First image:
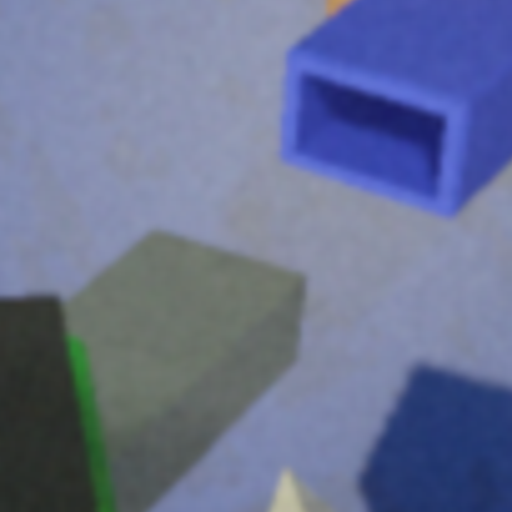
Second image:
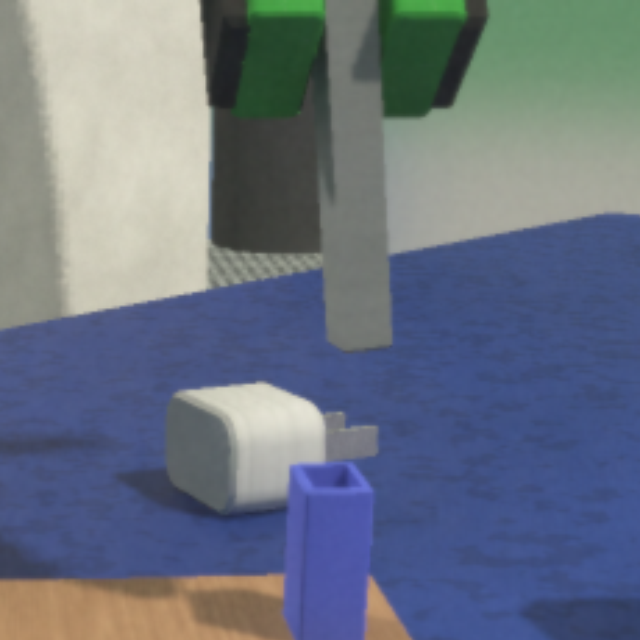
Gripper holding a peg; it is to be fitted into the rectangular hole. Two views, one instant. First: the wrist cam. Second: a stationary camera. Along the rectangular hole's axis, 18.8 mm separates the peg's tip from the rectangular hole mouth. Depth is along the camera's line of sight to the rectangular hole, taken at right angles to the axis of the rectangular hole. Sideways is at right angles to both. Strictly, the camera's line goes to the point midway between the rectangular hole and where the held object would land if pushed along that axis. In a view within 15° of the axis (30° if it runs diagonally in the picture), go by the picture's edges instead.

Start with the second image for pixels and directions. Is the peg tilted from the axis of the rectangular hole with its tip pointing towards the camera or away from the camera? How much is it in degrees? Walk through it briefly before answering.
If it were straight, the peg would be seen about 79° from end-on
It's seen about 82° from end-on
Its tail end leans 82 - 79 = 3° away from the camera, so its tip points towards the camera
So: Towards, 3°
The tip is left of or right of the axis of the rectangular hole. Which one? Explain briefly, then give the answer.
Tip at [359, 346], rectangular hole at [330, 476]
Gap along the axis ≈ 18.8 mm
Pushed straight in, it lands at [351, 476]
Its miss has a component of 20.5 px right
Scale that way ≈ 6.97 px/mm
Offset = 20.5 / 6.97 = 2.9 mm
So: Right
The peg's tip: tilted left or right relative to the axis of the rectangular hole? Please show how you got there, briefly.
Tip at [359, 346]
30 mm back along its center line: [347, 121]
If it were straight, that would be at [372, 120]
The difference has a component of 24.5 px left
At about 7.55 px/mm, that's 24.5 / 7.55 = 3.2 mm
Its tail end leans asin(3.2 / 30) = 6° that way, so its tip points right
So: Right
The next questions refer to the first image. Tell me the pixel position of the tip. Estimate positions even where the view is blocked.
[228, 291]
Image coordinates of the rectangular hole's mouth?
[368, 134]
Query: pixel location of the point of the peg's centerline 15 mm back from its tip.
[120, 389]
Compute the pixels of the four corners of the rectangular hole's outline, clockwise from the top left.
[300, 70], [447, 115], [437, 200], [294, 153]
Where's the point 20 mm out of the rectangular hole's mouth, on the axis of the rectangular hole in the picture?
[221, 263]
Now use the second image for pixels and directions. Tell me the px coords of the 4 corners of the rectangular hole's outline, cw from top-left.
[299, 465], [346, 465], [363, 487], [314, 488]
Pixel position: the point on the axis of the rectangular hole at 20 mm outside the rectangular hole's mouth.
[338, 337]
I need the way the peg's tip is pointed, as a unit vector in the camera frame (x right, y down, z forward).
[0.09, 0.94, 0.32]
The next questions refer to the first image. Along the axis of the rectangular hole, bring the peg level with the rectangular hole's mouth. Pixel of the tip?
[364, 169]
